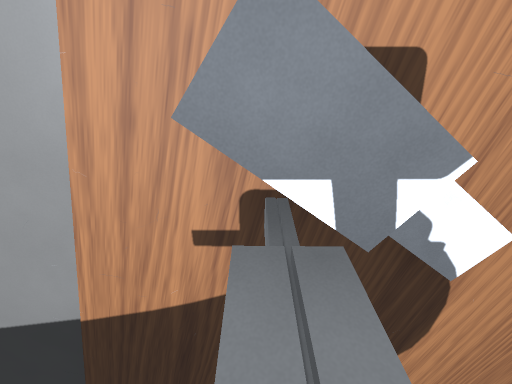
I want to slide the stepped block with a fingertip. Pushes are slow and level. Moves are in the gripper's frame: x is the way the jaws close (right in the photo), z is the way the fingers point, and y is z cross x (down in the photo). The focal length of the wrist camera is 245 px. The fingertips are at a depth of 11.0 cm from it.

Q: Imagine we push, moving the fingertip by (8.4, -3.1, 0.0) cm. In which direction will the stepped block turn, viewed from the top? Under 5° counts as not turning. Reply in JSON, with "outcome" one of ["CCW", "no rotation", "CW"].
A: {"outcome": "CCW"}

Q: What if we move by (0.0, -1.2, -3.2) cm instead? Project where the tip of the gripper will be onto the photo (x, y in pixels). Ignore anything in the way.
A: (285, 231)

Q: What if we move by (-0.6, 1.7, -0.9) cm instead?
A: (262, 256)

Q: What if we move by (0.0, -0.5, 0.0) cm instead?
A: (276, 203)

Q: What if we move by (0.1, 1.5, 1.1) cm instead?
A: (274, 226)
